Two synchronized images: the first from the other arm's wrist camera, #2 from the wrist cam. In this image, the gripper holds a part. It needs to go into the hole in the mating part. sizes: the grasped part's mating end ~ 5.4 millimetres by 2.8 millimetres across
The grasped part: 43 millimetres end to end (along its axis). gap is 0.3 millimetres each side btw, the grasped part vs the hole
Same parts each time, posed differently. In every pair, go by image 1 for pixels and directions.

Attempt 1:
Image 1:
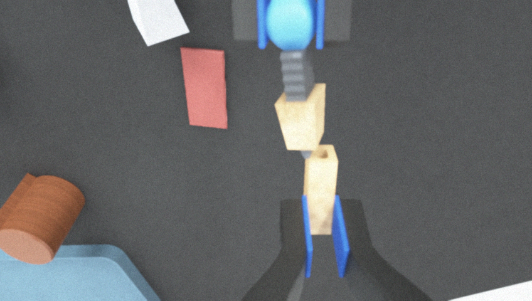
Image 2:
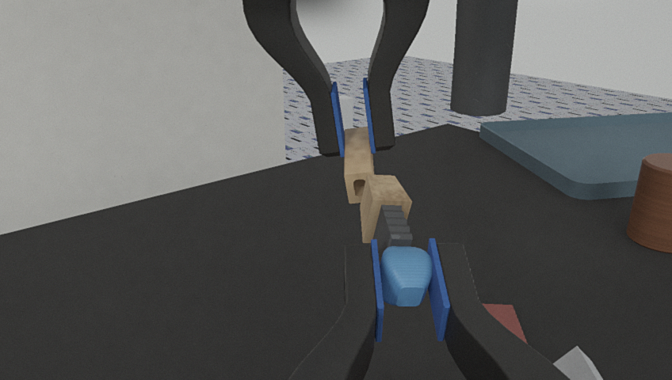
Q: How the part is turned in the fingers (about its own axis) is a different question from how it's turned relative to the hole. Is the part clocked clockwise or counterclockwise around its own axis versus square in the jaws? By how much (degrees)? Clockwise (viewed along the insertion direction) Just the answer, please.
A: Clockwise, 9°

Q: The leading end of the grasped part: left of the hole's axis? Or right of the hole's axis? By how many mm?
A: Left, 3.7 mm

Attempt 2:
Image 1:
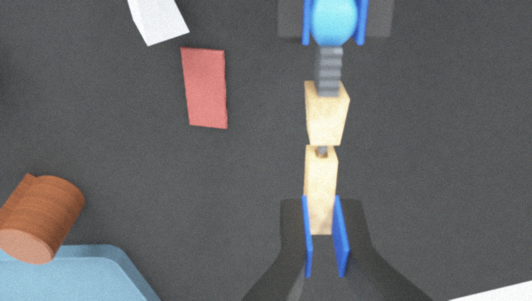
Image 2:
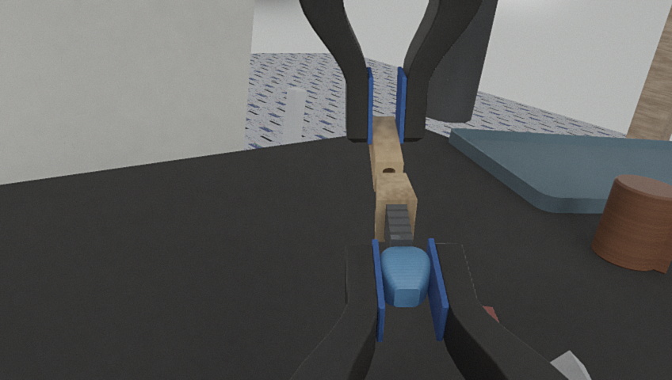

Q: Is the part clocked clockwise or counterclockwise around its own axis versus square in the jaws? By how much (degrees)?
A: 0°

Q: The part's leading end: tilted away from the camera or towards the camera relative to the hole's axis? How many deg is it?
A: 0°

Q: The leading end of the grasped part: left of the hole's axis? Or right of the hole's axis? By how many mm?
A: 0.0 mm
